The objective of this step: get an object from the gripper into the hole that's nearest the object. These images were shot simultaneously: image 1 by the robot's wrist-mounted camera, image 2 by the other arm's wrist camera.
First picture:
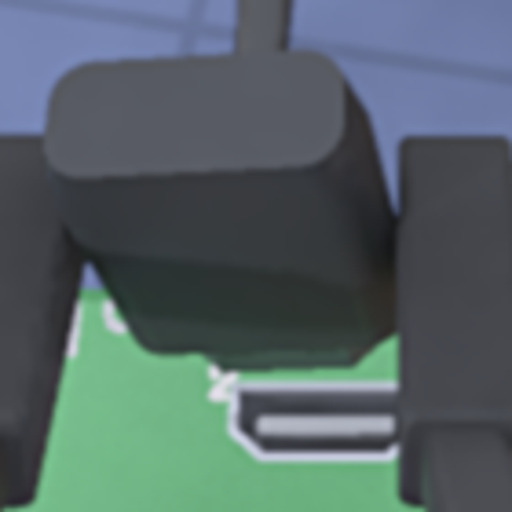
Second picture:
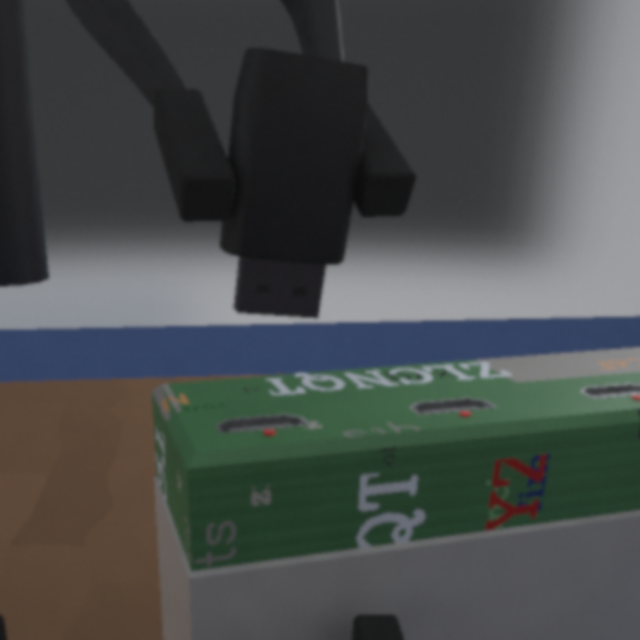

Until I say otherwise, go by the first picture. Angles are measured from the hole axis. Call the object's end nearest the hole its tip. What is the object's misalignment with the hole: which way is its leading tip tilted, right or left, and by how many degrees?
Right, 7 degrees

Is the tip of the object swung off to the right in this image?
Yes.

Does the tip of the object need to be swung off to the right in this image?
No.

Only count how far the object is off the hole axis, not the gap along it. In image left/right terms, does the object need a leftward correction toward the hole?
No
